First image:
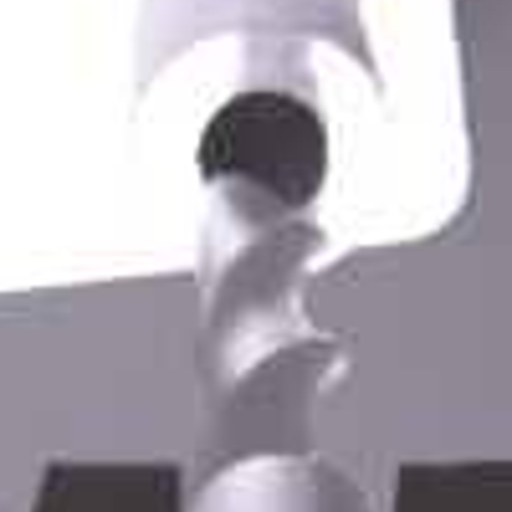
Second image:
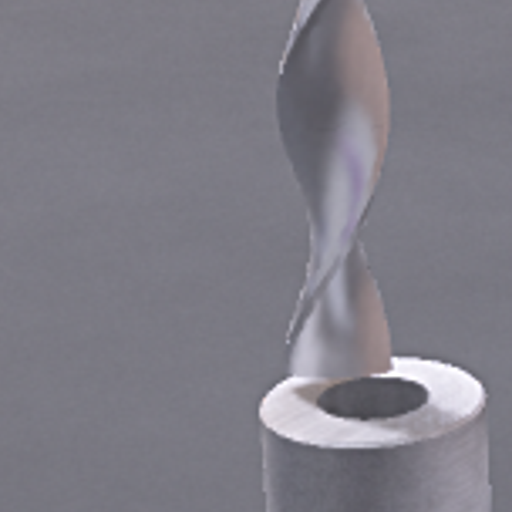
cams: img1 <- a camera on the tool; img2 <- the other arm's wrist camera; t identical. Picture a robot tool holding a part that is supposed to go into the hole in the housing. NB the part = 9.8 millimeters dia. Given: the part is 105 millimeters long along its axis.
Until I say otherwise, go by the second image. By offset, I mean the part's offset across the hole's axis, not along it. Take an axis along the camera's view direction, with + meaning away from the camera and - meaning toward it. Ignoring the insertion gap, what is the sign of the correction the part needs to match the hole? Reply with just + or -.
-
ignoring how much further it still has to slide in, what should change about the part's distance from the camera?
make it closer
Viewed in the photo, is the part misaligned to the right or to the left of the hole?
Left
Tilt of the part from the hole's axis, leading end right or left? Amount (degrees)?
left, 1.8°
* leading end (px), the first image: [261, 221]
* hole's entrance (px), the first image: [263, 155]
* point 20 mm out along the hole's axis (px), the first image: [273, 241]
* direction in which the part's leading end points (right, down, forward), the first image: [0.13, -0.12, 0.98]
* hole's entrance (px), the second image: [373, 397]
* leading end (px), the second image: [338, 369]
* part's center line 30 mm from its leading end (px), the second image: [331, 51]
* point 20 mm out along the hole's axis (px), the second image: [362, 186]
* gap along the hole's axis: 1.5 mm
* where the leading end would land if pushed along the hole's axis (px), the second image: [339, 385]
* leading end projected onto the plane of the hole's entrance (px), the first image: [260, 215]
